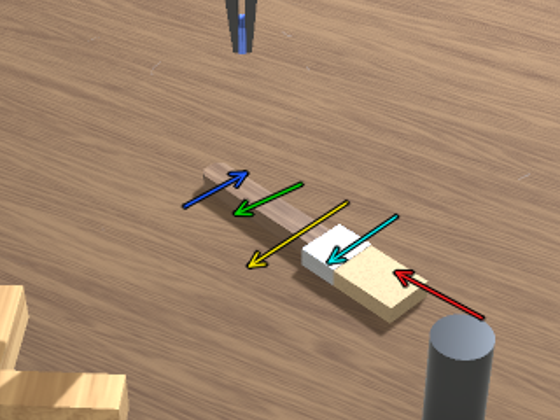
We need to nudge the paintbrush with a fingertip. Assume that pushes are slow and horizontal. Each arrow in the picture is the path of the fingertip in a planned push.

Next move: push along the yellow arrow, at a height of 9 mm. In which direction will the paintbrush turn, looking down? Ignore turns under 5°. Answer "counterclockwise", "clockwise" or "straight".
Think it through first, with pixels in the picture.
The push goes from (346, 202) to (249, 266).
In the picture, it goes mostly left.
The center of mass is at (316, 241).
The push's line passes above the center of mass.
Pushing left, above the center of mass, turns it counterclockwise.
Answer: counterclockwise
